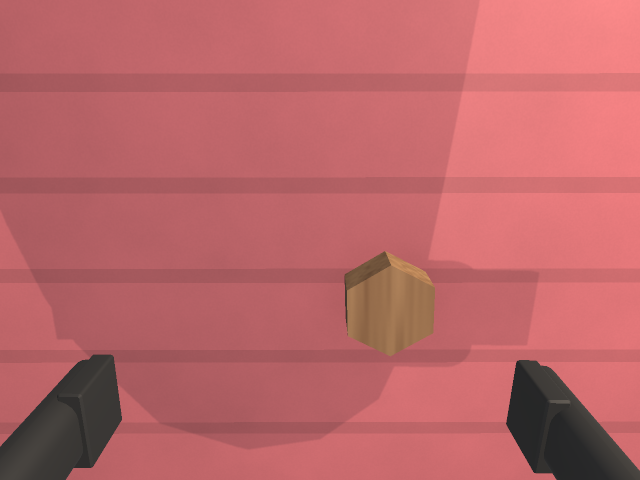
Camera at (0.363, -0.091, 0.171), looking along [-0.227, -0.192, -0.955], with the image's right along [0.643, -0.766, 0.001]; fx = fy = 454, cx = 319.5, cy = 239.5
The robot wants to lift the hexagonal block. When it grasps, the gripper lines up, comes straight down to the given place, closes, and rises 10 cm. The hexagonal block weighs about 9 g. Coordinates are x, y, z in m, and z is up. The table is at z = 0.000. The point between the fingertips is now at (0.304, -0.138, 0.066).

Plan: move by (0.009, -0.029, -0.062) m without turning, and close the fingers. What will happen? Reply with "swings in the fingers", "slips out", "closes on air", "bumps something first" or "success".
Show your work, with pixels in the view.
Open fingertips: (254, 319) and (513, 323)
Their height above the table: 0.004 m
Way in: clear.
The fingers overlap it by 0.012 m from their tips.
Width at the pads: 0.032 m
Once gripped, the pads press on it head-on.
Weight: about 9 g
Center of mass: (387, 302), 0.010 m horizontally from the middle of where it's gripped
The pads can hold that.
Answer: success
